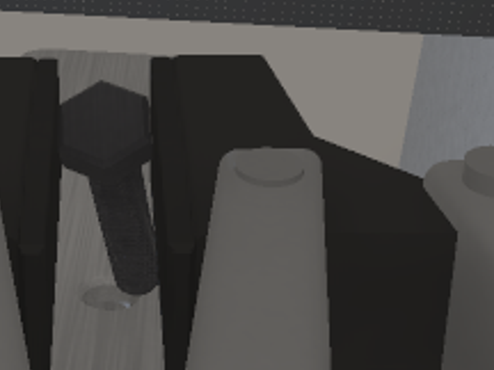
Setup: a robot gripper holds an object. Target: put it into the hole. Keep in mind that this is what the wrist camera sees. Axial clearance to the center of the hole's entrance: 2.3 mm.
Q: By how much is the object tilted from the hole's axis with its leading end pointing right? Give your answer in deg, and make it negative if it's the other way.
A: 7
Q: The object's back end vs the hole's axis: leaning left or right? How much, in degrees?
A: 7 degrees left
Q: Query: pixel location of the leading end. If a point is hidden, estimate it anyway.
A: x=137, y=274
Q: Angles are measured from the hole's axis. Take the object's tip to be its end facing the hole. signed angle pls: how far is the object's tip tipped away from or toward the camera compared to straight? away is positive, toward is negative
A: +33°
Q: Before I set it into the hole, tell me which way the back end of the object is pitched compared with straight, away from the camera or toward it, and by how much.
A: Toward the camera by 33°
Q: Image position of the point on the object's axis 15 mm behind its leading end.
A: x=121, y=204
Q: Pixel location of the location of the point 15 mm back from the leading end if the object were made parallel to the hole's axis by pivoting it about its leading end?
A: x=144, y=143
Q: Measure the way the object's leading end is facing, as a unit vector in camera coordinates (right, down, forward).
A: [0.14, 0.57, 0.81]
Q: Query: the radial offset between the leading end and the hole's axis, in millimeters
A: 2.9
